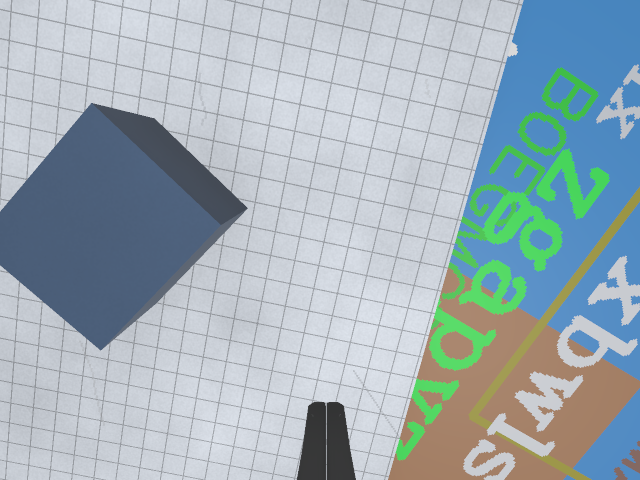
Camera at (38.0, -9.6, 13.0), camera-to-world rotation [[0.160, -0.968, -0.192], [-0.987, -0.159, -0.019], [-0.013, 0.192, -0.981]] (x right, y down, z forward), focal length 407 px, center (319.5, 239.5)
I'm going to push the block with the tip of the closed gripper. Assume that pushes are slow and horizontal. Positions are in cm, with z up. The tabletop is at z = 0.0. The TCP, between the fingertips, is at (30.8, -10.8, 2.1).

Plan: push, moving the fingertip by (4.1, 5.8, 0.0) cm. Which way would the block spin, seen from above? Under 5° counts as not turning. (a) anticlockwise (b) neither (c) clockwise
b
